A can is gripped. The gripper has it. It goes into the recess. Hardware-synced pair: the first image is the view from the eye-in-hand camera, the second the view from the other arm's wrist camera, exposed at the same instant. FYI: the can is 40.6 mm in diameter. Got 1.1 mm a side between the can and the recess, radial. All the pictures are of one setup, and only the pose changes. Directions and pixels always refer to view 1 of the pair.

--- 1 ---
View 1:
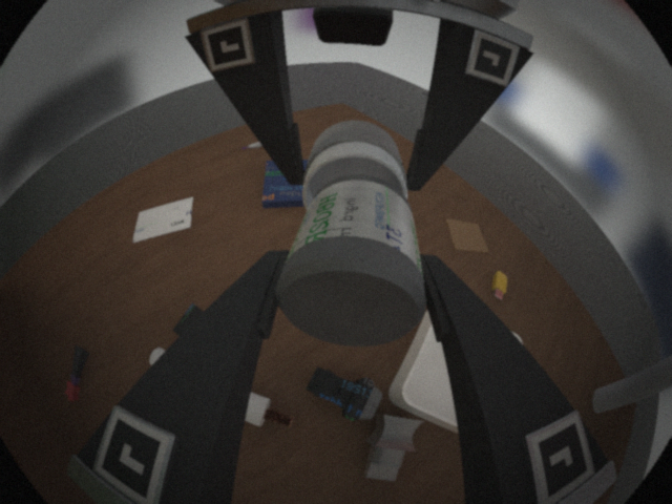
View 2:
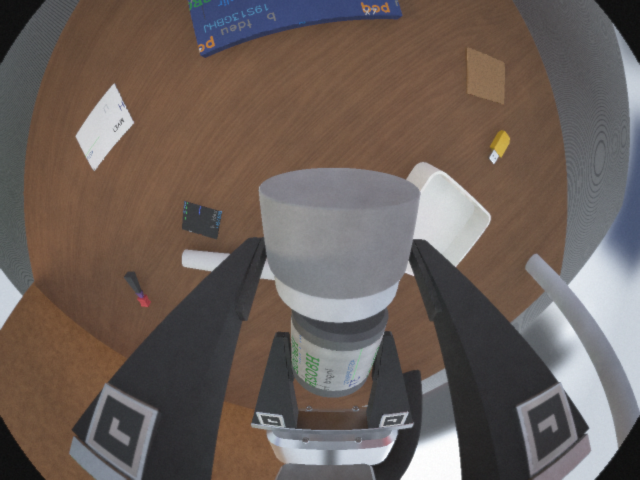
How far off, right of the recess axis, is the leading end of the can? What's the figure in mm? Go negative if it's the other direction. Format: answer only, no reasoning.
2
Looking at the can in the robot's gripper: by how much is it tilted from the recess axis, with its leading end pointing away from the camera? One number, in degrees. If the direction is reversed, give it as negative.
7.0
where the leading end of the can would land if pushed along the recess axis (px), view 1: [360, 199]
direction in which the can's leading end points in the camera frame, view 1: [0.14, -0.68, 0.72]

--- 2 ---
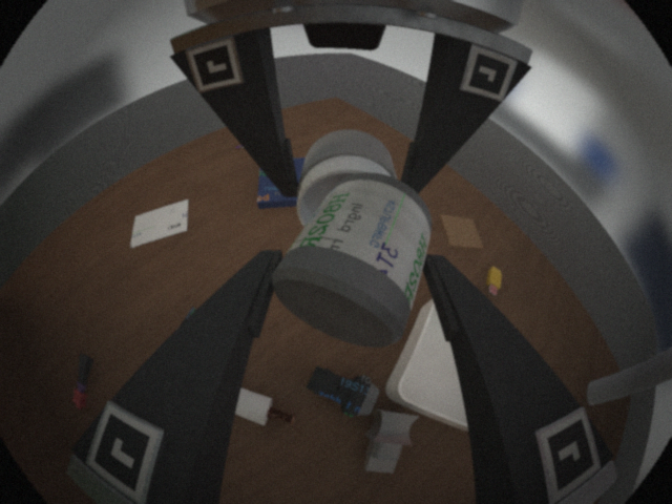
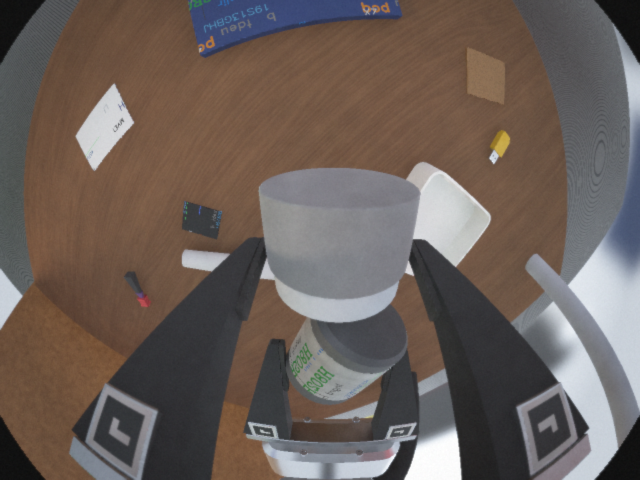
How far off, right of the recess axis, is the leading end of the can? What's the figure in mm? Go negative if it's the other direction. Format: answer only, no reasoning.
13
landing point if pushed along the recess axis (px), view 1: [377, 196]
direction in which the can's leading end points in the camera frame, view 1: [0.41, -0.73, 0.54]

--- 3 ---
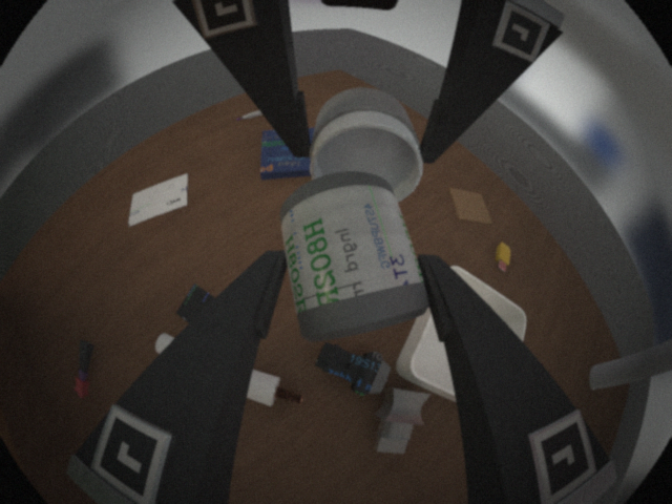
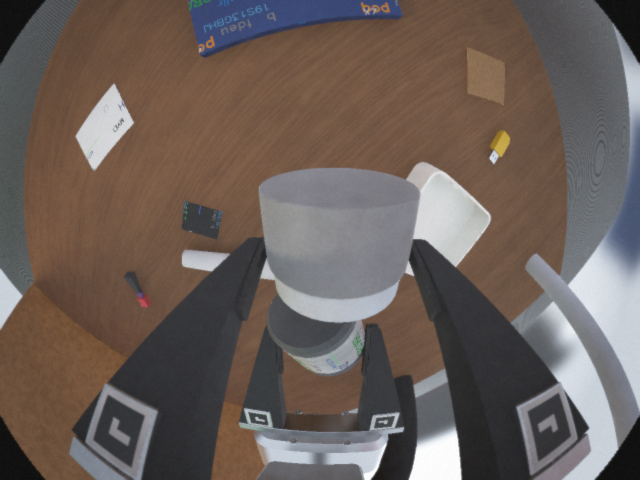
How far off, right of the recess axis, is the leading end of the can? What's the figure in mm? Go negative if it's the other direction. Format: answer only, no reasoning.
-12
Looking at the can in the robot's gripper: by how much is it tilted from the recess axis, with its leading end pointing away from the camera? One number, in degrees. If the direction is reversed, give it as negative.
-15.4
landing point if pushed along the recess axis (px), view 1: [337, 172]
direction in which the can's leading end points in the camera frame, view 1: [-0.22, -0.93, 0.29]
